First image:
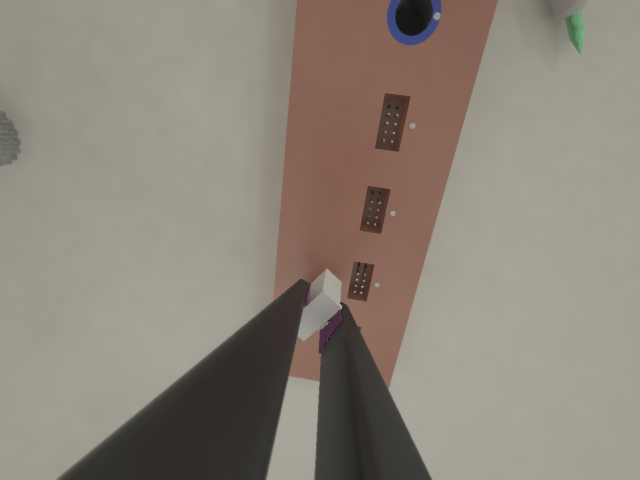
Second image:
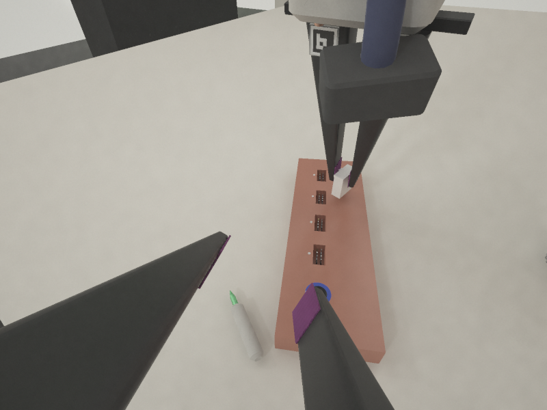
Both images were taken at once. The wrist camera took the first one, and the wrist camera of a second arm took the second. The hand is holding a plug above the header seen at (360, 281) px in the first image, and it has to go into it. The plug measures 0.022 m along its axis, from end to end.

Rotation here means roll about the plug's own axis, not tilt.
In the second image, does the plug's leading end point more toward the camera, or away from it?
away
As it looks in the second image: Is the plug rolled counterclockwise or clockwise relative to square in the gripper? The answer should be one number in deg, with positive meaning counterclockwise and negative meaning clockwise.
-13
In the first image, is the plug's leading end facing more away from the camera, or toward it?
away
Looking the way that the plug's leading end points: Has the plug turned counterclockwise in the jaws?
no
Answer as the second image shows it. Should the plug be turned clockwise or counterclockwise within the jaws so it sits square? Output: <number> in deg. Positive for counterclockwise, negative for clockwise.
13
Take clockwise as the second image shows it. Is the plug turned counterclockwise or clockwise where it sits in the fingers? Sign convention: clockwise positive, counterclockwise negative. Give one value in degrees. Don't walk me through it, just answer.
13
